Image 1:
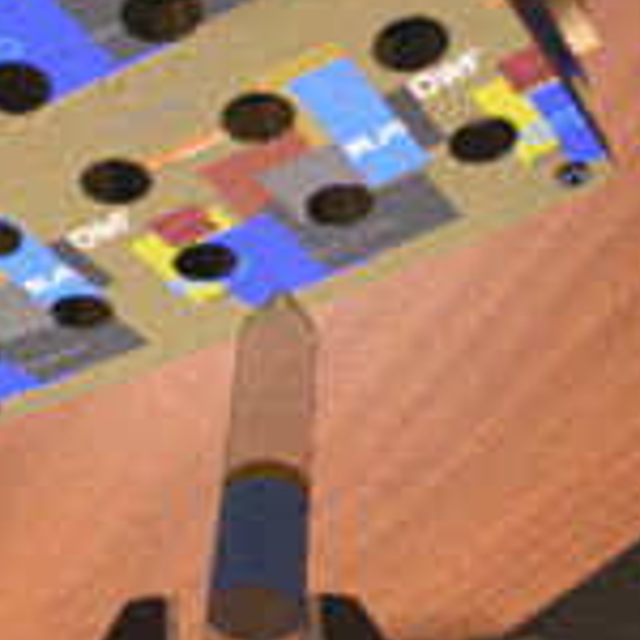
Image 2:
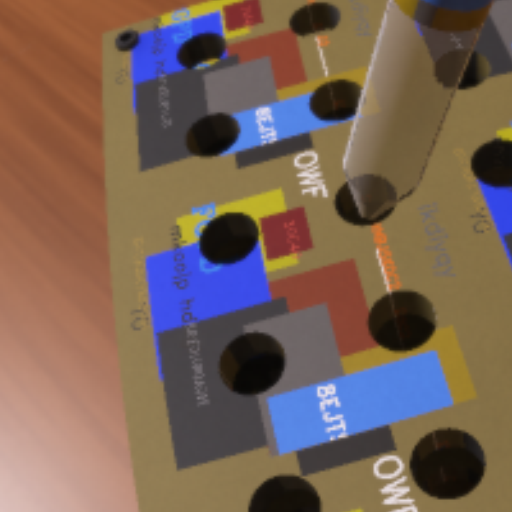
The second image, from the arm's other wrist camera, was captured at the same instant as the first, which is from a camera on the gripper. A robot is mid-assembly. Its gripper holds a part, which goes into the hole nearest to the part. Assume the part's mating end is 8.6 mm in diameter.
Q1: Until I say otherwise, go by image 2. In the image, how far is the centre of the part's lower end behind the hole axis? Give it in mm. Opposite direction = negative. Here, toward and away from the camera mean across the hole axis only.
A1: 0
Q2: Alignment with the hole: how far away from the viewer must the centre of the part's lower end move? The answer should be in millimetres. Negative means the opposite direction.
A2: 0
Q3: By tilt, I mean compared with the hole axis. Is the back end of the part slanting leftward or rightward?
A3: It slants rightward.
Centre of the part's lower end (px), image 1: [281, 295]
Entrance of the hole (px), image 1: [258, 117]
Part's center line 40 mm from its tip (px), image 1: [260, 554]
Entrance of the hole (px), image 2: [402, 320]
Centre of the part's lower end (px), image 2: [368, 211]
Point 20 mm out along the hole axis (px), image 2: [385, 243]
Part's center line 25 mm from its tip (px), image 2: [421, 52]
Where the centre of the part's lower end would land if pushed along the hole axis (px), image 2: [394, 324]
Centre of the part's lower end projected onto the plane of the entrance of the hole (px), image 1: [264, 121]
